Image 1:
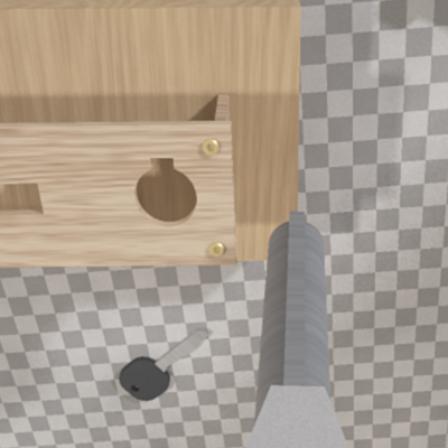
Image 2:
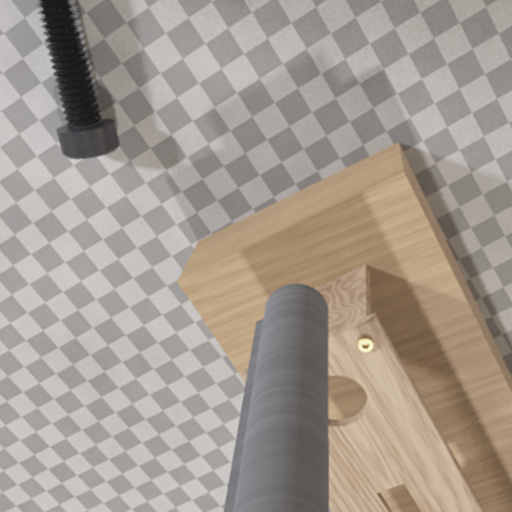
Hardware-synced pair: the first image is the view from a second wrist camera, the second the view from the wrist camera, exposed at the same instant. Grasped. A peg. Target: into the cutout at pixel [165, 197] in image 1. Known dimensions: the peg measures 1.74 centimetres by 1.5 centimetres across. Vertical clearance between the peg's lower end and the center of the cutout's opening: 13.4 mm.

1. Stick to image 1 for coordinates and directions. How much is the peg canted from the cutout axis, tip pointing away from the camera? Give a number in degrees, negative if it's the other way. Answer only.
-2

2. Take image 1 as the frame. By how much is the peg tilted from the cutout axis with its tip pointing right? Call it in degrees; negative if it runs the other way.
+3

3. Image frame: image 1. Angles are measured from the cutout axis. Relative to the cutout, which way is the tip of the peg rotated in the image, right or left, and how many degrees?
Right, 3 degrees

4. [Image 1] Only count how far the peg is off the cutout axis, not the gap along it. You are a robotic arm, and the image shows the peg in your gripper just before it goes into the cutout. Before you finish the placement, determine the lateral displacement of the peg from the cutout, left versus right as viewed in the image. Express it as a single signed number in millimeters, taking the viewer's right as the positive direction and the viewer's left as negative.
+36.0 mm

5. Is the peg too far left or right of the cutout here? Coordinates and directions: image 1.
right

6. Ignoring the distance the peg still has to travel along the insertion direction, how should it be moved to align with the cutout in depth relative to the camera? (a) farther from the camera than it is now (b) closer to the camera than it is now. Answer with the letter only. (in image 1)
b

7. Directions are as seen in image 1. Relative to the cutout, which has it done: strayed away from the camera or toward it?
away

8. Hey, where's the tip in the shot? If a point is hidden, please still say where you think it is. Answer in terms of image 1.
(296, 245)

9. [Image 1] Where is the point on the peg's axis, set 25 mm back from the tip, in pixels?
(295, 293)

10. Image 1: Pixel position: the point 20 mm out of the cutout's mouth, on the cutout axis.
(158, 228)

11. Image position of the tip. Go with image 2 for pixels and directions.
(296, 310)

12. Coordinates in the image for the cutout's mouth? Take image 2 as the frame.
(336, 401)

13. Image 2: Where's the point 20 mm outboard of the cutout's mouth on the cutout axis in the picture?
(334, 447)

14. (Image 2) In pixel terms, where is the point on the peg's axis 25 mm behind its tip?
(292, 370)

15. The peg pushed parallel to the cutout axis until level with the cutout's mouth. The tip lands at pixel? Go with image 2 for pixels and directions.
(301, 285)

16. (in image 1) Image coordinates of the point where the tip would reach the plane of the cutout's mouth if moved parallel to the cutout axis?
(294, 223)
